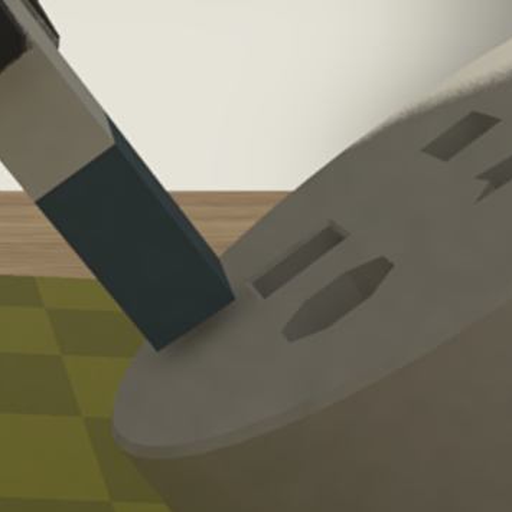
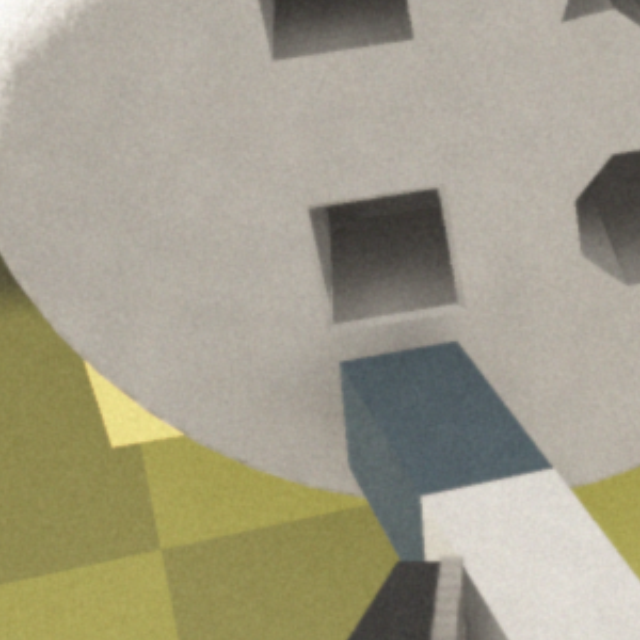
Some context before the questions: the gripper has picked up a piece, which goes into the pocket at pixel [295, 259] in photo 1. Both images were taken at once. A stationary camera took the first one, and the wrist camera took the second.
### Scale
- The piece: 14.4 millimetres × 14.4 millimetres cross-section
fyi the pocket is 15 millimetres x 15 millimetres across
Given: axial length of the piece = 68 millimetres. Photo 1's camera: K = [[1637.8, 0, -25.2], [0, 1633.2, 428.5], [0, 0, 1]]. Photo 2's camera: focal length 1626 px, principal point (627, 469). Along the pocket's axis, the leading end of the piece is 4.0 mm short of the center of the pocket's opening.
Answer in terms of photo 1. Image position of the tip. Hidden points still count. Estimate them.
(189, 305)
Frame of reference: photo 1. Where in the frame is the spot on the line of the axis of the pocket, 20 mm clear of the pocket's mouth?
(218, 156)
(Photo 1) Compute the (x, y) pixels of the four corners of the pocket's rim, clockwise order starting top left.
(248, 280), (326, 221), (345, 236), (263, 298)
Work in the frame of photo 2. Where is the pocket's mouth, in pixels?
(385, 260)
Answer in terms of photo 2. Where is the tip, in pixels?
(402, 403)
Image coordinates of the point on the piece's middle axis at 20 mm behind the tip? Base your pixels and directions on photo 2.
(455, 485)
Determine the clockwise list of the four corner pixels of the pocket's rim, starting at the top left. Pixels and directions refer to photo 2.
(307, 211), (439, 190), (459, 306), (334, 327)
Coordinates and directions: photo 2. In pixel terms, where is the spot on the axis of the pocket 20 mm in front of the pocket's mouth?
(394, 341)
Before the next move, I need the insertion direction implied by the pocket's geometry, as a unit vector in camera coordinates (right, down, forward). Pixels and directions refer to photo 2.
[-0.17, -0.54, 0.83]
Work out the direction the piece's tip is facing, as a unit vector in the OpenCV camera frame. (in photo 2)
[-0.40, -0.48, 0.78]
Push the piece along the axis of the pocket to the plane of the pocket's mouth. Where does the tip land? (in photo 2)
(400, 387)
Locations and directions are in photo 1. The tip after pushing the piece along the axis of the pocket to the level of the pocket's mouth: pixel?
(204, 325)
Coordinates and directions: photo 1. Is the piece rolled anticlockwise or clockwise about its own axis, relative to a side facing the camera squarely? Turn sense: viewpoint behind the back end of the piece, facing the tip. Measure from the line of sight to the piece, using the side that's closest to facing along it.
Clockwise
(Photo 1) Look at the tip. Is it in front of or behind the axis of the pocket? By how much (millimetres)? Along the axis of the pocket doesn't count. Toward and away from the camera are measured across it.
1 mm behind
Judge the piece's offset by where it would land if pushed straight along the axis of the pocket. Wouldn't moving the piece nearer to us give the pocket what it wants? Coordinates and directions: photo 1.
Yes
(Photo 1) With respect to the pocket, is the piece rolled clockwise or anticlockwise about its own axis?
Clockwise
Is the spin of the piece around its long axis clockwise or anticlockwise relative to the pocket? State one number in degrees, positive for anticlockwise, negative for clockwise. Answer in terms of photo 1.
-7
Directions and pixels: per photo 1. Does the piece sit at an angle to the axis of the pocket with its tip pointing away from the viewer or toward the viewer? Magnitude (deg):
14° away
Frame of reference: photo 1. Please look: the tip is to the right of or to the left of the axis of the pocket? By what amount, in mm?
17 mm left
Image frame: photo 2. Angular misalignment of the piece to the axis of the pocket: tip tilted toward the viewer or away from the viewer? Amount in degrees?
1° away
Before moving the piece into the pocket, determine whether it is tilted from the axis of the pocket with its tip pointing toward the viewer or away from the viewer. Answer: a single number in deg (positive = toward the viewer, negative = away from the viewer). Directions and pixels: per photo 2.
-1
